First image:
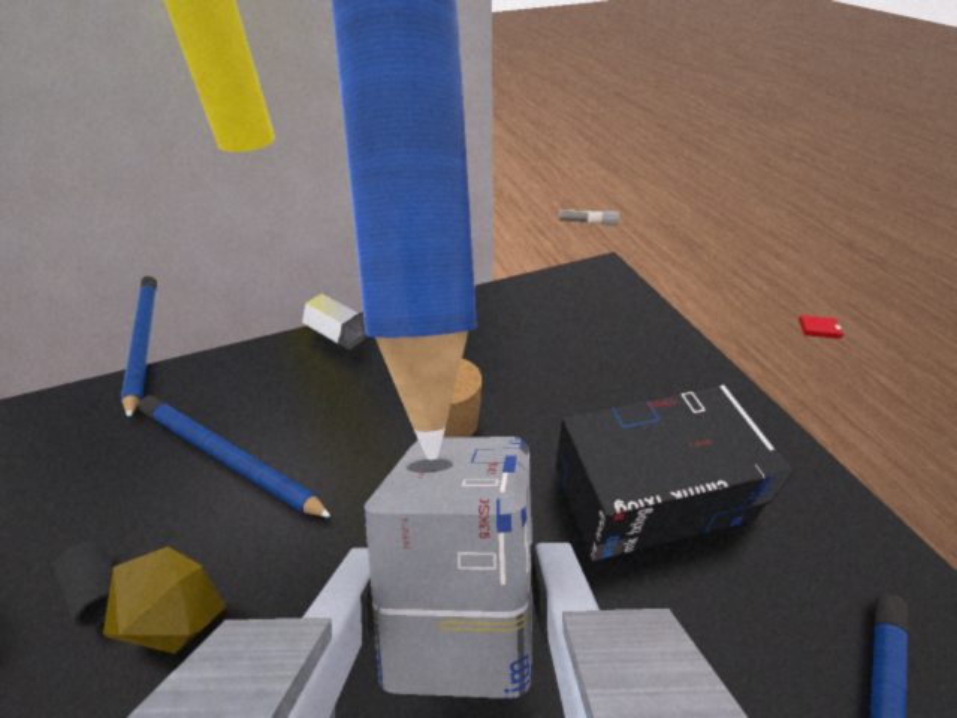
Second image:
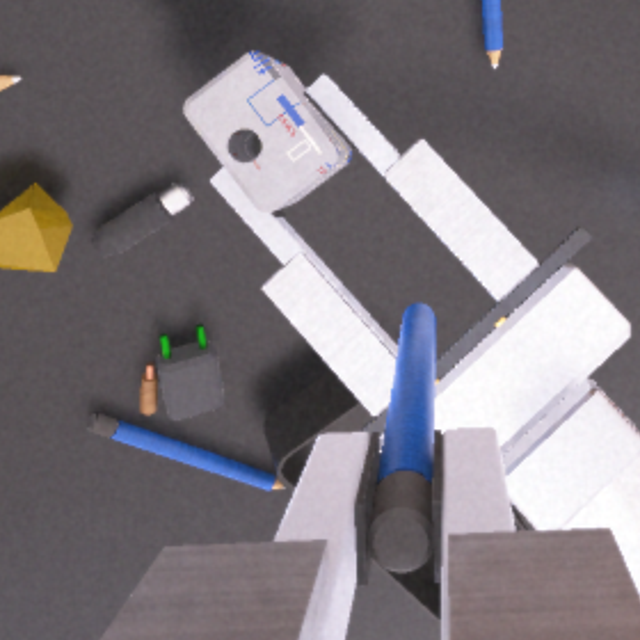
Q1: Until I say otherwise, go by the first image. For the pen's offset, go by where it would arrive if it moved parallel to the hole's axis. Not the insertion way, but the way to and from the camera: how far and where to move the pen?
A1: 83.8 mm farther from the camera
